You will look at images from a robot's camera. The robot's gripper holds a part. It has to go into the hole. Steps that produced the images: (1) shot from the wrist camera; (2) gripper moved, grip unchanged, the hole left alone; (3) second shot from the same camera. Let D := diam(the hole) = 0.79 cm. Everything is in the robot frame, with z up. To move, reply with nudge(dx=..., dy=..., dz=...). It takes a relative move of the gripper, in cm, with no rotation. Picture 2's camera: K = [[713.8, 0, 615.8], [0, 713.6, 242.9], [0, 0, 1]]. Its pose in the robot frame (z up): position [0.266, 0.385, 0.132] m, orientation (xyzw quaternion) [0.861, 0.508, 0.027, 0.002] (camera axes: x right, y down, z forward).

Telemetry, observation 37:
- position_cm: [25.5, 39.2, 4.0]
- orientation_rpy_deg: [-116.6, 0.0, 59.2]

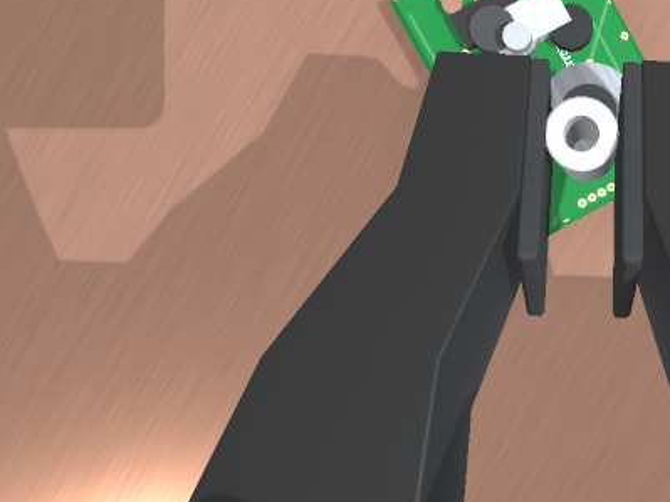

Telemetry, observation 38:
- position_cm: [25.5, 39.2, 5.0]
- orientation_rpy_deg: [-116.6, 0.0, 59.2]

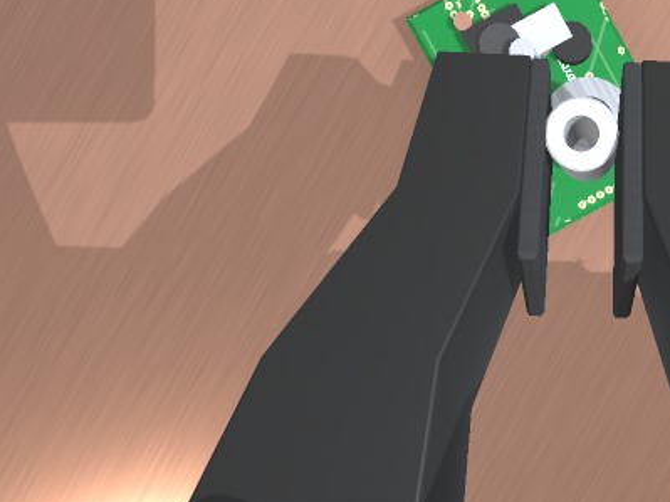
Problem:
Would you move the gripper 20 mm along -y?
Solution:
nudge(dx=0.0, dy=-2.0, dz=0.0)

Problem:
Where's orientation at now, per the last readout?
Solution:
[-116.6, 0.0, 59.2]
